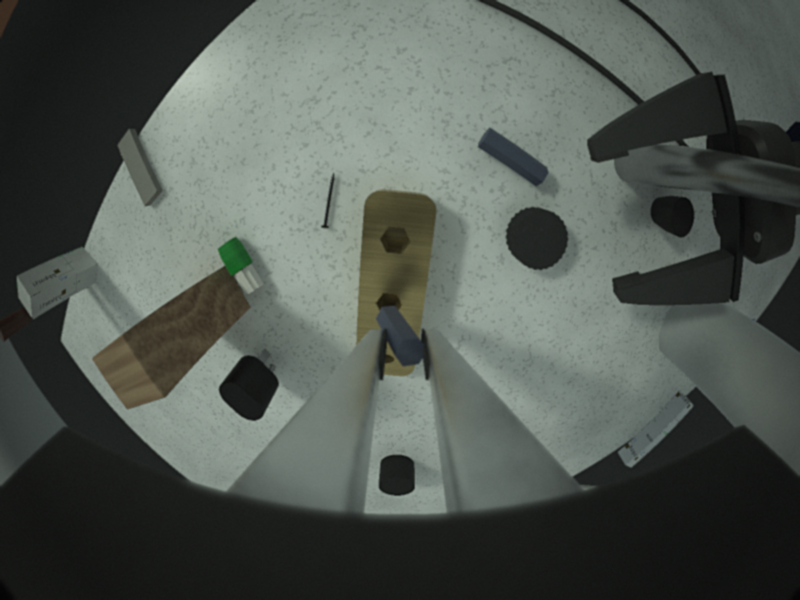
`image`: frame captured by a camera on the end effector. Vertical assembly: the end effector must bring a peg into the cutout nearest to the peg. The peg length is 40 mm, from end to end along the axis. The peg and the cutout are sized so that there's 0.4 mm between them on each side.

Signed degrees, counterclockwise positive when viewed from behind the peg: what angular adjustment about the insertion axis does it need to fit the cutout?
-5.9
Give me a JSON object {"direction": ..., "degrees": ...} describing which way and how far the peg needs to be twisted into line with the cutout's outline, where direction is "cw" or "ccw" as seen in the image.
{"direction": "cw", "degrees": 5.9}
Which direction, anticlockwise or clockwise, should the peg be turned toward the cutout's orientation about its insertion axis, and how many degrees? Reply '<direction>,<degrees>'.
clockwise,5.9
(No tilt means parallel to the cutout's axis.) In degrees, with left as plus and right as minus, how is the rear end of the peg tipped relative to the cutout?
-14.9°
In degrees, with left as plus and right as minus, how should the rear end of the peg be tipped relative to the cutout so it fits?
+14.9°
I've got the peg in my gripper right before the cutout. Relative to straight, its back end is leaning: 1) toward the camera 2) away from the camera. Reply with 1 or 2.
1
